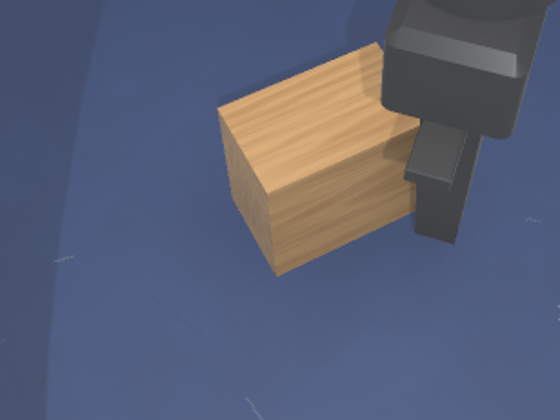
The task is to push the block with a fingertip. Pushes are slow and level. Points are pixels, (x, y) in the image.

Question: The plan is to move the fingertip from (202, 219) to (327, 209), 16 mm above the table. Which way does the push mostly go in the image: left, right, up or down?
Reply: right

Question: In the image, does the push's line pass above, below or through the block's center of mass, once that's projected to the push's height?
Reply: Below it

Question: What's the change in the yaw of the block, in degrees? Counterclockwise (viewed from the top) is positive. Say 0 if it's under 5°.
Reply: 18
